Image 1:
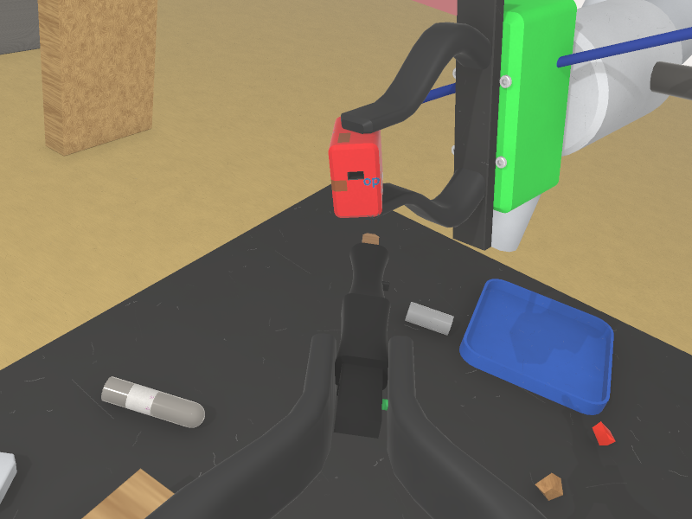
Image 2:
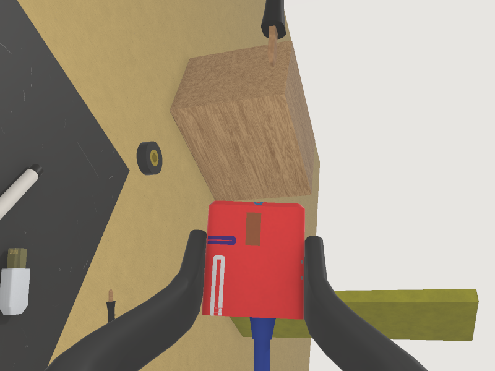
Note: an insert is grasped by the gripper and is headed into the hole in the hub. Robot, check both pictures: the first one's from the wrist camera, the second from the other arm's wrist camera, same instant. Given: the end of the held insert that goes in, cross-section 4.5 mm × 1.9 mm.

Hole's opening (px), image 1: (355, 175)
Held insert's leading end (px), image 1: (370, 235)
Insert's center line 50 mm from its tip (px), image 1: (363, 341)
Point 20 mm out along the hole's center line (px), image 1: (352, 201)
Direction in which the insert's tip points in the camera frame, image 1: [0.07, -0.49, 0.87]
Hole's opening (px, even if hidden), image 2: (266, 207)
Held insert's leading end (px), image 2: (271, 64)
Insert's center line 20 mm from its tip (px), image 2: (274, 7)
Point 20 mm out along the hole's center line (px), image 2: (268, 142)
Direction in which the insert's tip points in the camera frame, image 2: [-0.06, 0.97, -0.24]
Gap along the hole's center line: 42.9 mm
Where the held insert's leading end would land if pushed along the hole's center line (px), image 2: (267, 202)
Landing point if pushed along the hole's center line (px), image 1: (374, 174)
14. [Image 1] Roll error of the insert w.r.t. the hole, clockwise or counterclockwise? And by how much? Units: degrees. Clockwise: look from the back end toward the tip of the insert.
Clockwise, 12°
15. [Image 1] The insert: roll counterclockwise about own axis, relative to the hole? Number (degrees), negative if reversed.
-12
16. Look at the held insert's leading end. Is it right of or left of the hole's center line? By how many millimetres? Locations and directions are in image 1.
Right, 6.2 mm
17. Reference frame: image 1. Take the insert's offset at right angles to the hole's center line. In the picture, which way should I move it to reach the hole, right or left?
left
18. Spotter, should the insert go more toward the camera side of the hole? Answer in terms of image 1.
No
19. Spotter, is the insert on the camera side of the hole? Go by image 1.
Yes
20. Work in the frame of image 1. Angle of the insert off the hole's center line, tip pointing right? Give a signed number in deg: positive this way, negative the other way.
0
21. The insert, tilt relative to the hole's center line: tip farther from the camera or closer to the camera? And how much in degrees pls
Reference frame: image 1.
Farther, 1°
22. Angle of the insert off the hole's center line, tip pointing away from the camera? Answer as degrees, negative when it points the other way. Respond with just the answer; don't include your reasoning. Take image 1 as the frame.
+1
